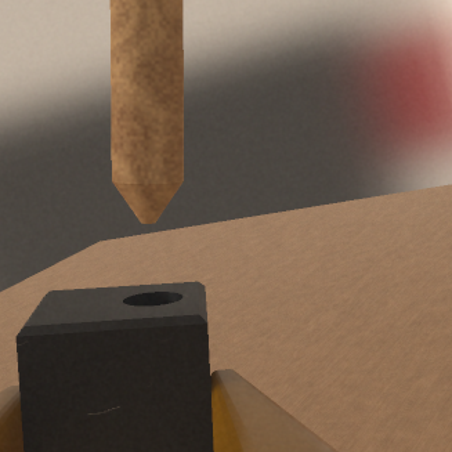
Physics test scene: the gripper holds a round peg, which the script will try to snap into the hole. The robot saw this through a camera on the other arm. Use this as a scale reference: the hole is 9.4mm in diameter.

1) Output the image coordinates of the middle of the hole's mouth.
(153, 298)
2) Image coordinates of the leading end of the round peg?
(148, 222)
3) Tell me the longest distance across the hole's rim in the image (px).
60 px
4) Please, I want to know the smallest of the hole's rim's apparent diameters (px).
14 px
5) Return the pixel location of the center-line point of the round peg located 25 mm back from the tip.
(147, 26)
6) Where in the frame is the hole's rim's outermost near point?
(153, 305)
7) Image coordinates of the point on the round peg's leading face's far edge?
(148, 221)
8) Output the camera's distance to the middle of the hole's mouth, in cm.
14.5 cm
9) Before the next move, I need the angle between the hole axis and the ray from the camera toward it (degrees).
77 degrees
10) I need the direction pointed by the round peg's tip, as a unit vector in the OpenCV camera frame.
[-0.01, 1.00, 0.09]
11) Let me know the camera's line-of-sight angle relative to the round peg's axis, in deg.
82 degrees
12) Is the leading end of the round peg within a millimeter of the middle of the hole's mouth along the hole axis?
no
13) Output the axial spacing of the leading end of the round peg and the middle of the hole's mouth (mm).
16 mm
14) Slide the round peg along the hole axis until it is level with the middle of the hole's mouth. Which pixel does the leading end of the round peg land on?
(154, 343)
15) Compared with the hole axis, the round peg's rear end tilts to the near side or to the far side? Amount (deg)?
0 degrees
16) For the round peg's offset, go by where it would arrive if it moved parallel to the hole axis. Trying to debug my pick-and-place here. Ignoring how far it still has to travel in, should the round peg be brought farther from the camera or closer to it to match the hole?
Farther
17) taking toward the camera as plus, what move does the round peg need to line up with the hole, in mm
-25 mm
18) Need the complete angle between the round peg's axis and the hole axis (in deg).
3 degrees
